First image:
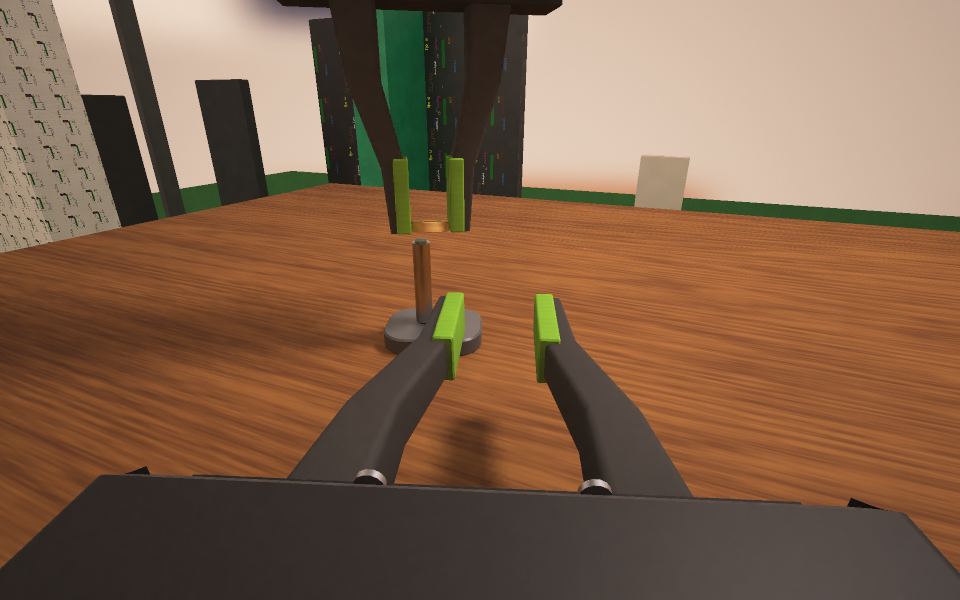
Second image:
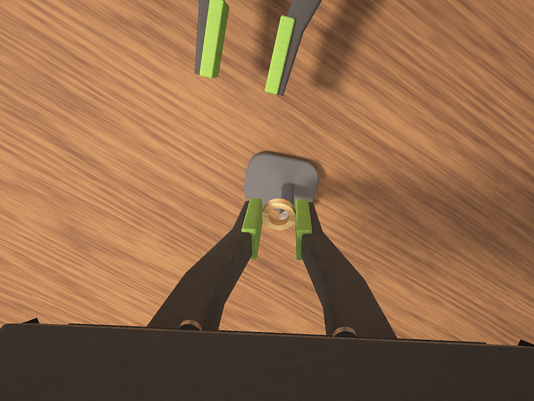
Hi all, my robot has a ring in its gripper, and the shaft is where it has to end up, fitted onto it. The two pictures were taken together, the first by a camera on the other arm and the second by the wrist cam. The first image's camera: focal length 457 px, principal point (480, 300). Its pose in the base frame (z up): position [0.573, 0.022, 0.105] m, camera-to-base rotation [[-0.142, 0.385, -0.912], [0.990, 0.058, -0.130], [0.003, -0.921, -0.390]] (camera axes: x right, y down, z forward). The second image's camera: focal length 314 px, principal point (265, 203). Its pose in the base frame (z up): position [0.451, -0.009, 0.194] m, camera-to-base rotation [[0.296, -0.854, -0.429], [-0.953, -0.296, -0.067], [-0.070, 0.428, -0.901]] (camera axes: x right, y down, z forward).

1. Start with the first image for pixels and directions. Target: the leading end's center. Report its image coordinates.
(430, 231)
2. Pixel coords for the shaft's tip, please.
(420, 240)
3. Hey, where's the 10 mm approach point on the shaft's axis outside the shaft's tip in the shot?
(419, 218)
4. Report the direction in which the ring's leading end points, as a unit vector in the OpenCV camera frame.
[0.00, 0.97, 0.23]
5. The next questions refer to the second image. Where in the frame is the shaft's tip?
(286, 218)
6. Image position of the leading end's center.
(279, 211)
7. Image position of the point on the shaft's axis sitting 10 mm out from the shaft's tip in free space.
(286, 228)
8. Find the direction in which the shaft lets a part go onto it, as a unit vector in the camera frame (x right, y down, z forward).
[0.07, -0.43, 0.90]
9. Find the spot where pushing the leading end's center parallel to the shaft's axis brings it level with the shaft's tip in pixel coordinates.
(279, 206)
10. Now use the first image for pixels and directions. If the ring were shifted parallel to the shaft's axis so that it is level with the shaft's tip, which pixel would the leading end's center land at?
(430, 243)
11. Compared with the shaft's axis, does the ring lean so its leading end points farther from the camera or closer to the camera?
Closer
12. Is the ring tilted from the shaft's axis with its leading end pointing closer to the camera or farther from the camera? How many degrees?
9° closer
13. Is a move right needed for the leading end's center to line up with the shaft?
No
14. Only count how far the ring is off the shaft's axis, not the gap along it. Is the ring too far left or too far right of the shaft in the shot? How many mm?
Right, 4.3 mm
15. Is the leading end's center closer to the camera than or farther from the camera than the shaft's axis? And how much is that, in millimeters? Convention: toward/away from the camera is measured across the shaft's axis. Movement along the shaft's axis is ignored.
6.6 mm closer
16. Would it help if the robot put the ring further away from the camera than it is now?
Yes
